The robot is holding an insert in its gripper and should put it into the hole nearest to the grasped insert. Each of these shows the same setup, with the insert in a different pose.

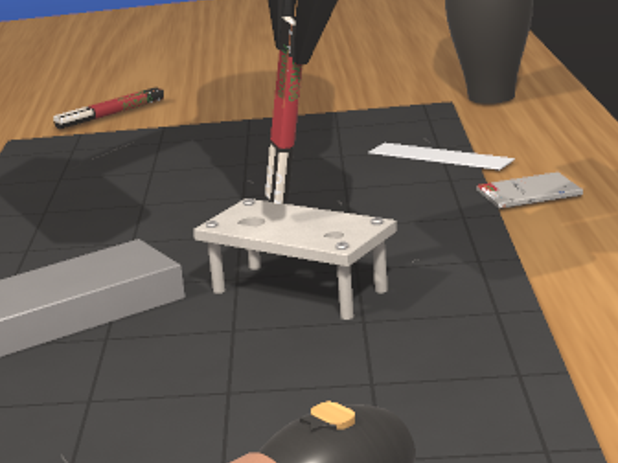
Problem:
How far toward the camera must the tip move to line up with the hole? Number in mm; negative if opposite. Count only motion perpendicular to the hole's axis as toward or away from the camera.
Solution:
-4
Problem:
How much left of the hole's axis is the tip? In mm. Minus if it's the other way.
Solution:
-11
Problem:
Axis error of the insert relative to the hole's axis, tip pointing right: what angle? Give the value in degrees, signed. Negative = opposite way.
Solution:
-10

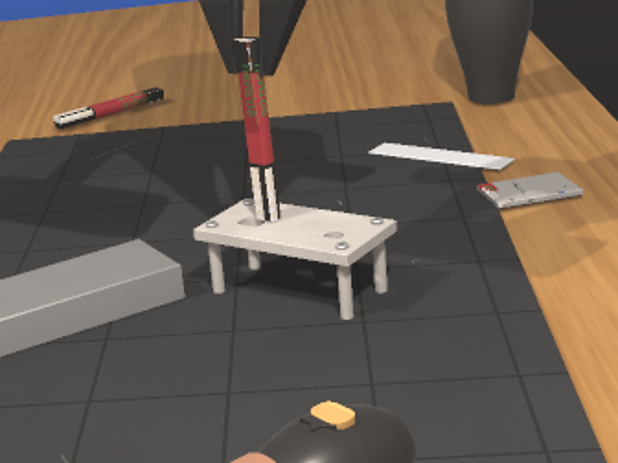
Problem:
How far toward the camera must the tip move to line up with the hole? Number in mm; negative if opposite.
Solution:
2
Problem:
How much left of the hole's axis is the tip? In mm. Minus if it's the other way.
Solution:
-7
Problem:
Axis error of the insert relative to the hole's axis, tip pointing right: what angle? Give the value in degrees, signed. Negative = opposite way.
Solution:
2

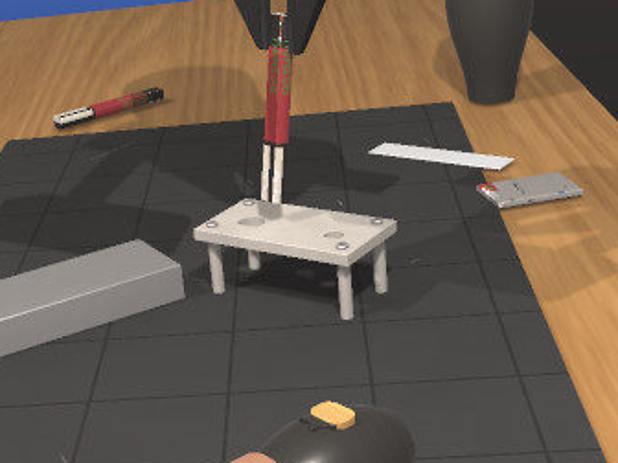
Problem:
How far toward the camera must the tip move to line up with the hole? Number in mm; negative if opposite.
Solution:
-3
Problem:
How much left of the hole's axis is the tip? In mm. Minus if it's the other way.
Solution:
-9
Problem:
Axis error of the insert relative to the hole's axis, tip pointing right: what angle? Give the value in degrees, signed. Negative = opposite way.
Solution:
-8

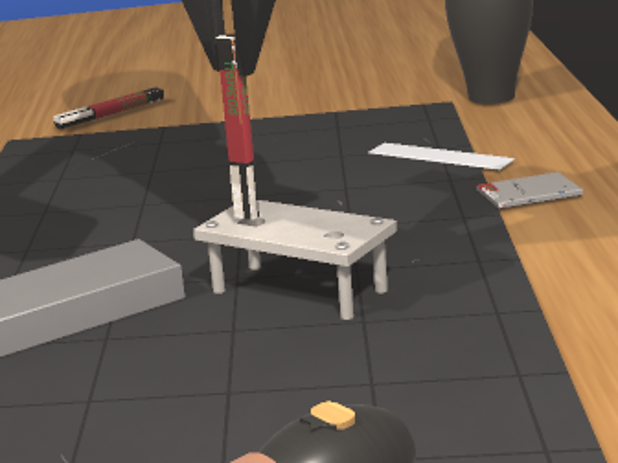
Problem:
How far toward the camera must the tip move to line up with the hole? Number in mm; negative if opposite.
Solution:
-2
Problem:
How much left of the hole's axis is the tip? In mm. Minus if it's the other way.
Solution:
2
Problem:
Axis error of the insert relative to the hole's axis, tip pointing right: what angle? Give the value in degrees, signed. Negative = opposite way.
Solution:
0

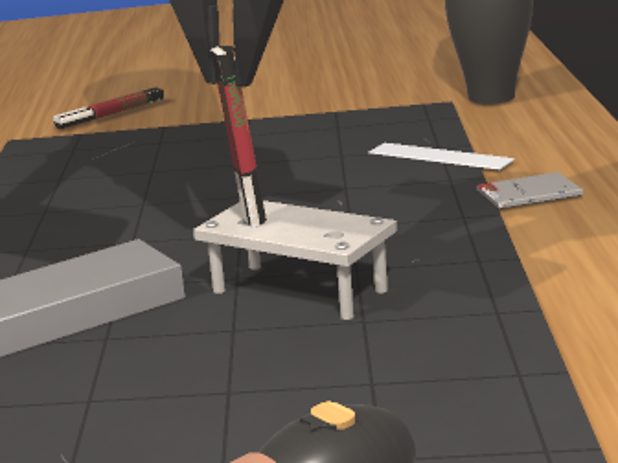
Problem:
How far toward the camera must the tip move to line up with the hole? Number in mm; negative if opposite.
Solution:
-1
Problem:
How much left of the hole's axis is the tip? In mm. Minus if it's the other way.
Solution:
-1
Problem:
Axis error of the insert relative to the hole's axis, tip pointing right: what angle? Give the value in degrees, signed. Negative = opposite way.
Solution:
5

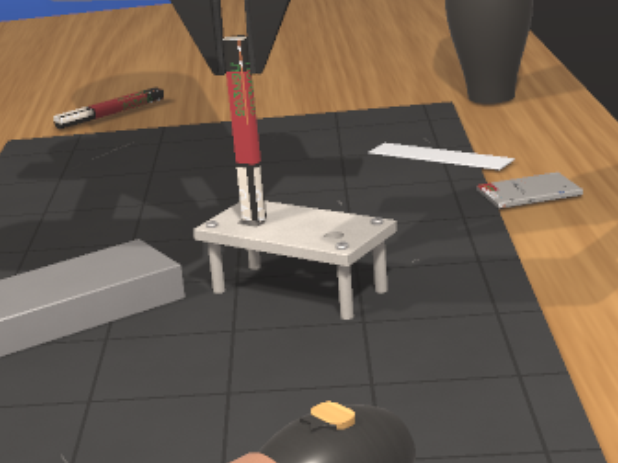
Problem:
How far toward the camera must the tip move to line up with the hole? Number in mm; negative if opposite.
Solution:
0
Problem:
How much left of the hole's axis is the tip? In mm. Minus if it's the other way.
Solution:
-1
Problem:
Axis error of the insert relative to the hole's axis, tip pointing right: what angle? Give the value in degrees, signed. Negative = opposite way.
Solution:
1

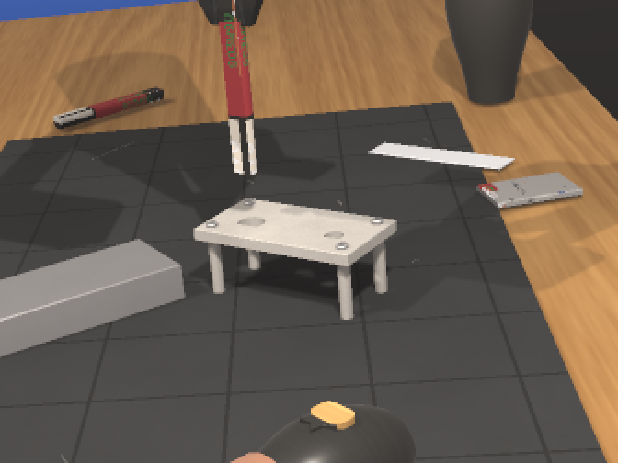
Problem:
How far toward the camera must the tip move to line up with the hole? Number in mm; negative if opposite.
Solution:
0
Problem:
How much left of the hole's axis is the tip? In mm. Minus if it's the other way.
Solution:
0
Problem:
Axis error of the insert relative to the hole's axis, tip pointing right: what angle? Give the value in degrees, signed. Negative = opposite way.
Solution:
0

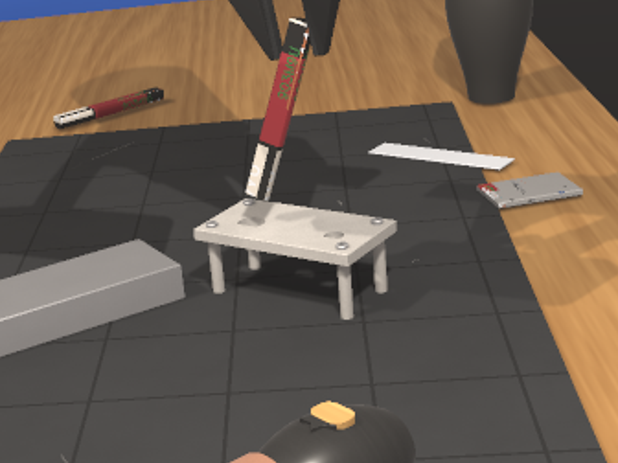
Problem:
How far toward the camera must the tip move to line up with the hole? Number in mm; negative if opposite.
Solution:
-3
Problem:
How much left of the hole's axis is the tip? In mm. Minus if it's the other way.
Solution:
-4
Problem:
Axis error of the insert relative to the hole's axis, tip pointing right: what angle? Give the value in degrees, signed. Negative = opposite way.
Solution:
-18
